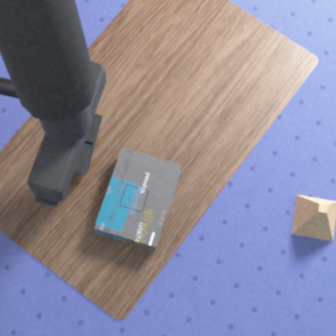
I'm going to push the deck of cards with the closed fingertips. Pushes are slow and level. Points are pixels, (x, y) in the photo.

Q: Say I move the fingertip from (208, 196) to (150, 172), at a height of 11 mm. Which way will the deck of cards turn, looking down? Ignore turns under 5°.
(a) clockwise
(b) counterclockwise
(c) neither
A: b
